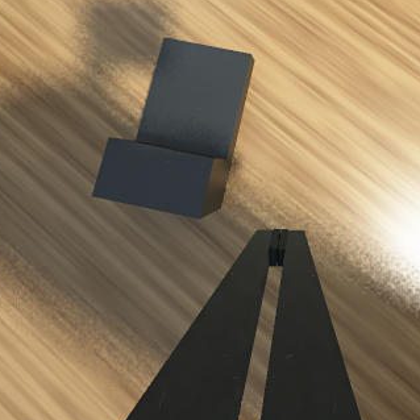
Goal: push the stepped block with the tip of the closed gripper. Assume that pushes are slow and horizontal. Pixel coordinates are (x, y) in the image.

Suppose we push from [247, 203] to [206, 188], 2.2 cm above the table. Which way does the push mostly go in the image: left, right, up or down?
left

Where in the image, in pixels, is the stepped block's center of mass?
[182, 141]

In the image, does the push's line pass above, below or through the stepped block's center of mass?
Below it

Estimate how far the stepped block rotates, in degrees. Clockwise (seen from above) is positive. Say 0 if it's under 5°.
14
